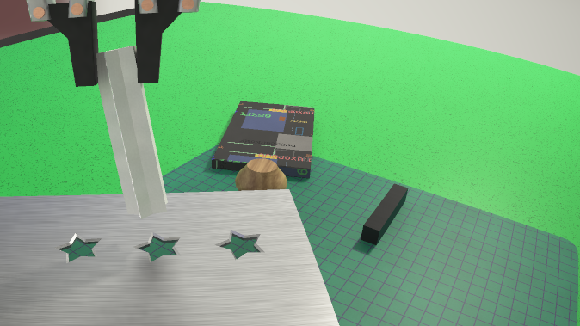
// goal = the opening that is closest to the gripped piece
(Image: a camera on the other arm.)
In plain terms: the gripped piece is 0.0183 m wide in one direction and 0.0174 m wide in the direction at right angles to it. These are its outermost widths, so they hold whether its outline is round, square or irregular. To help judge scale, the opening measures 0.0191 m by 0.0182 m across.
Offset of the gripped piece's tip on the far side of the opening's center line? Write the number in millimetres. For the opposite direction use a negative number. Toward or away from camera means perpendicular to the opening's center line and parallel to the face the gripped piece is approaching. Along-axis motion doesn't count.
5.4
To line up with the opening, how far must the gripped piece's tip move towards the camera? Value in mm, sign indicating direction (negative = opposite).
5.4
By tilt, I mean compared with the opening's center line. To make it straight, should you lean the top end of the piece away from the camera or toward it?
toward
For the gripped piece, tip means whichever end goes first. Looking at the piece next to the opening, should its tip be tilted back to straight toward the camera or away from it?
Its tip should be tilted back away from the camera.
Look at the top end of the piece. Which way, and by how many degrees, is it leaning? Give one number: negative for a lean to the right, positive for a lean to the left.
+8°
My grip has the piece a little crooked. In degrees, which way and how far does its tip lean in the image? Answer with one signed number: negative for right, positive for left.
-8°
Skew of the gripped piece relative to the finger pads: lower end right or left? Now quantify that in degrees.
9 deg right
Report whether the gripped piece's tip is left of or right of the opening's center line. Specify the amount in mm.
3.0 mm left
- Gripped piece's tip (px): x=149, y=210
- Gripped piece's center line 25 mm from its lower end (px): x=137, y=154
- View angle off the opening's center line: 53 deg
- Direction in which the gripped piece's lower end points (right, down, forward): [0.18, 0.94, 0.29]
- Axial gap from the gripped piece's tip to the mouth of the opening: 15.8 mm
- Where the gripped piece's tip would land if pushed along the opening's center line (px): x=152, y=239
